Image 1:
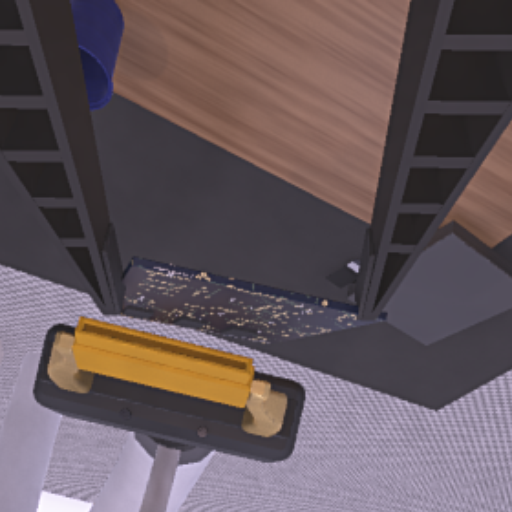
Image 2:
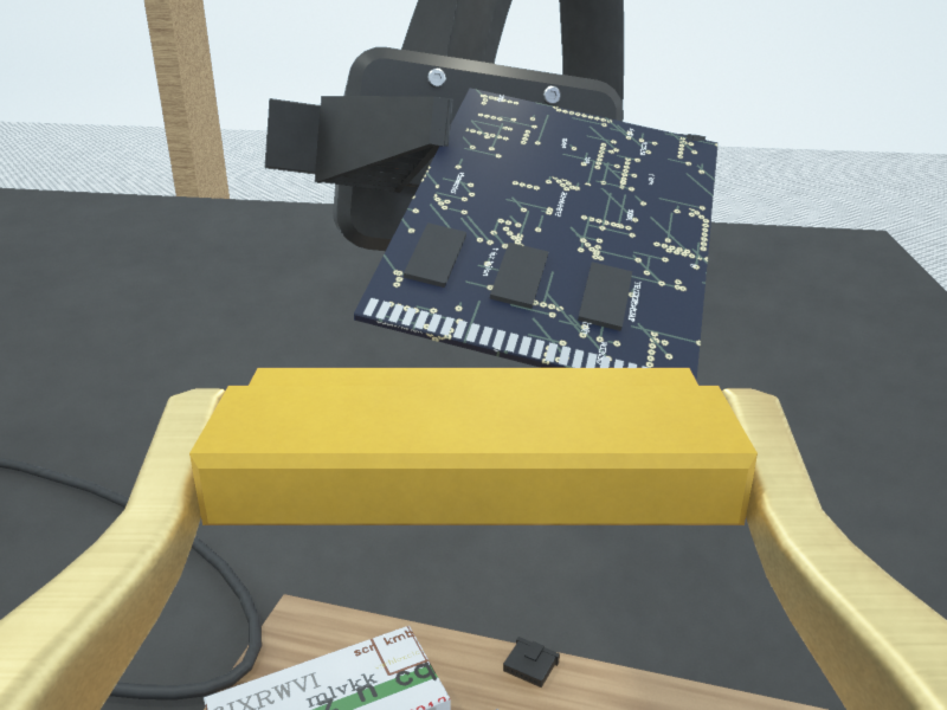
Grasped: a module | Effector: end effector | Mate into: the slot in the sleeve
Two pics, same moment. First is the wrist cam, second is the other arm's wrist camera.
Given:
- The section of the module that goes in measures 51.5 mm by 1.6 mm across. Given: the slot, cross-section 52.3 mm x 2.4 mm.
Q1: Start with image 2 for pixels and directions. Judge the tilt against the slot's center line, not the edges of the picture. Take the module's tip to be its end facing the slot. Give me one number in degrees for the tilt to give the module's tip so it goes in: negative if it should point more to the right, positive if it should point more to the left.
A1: -15.8°
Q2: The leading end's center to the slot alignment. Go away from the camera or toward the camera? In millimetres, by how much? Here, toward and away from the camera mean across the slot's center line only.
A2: 2 mm toward
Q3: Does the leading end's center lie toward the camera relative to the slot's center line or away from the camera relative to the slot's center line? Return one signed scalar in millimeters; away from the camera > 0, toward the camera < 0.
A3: +2
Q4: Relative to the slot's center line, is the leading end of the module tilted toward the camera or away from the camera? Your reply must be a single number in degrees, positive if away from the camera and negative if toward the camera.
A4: +20.3
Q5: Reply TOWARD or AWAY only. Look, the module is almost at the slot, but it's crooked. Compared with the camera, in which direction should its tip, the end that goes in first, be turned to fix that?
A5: TOWARD
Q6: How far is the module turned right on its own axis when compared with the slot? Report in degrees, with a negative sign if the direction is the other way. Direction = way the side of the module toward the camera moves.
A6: +8.0
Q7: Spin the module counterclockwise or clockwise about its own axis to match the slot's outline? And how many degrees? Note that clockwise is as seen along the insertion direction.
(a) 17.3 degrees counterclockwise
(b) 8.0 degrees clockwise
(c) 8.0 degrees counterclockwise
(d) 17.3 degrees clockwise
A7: b
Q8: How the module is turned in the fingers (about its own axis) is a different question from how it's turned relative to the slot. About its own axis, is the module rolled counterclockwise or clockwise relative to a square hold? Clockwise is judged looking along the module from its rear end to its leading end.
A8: Clockwise
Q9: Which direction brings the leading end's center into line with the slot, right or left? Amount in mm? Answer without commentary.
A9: 7 mm left
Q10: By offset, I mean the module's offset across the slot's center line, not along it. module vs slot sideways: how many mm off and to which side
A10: 7 mm, right
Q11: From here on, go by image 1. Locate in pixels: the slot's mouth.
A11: (165, 345)
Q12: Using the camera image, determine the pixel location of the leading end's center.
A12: (190, 326)
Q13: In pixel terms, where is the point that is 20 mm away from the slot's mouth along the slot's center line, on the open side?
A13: (166, 311)
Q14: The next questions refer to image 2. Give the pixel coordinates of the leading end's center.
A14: (519, 359)
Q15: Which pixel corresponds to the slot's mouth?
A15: (473, 387)
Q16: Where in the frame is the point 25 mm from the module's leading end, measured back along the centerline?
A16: (551, 252)
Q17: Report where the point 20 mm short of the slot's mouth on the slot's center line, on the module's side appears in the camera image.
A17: (473, 326)
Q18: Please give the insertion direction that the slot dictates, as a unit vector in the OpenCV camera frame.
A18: [0.00, 0.44, -0.90]
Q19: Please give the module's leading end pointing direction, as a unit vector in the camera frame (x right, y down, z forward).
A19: [-0.25, 0.71, -0.66]
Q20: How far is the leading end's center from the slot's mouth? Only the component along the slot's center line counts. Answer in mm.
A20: 12 mm
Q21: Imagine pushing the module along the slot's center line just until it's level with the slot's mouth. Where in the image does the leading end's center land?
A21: (524, 399)
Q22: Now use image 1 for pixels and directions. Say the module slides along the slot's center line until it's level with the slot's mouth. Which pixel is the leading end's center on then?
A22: (188, 345)
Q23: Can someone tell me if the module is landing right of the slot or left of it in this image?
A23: It's landing right of it.
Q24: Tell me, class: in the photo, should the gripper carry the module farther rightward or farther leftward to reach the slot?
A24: It should carry it farther leftward.
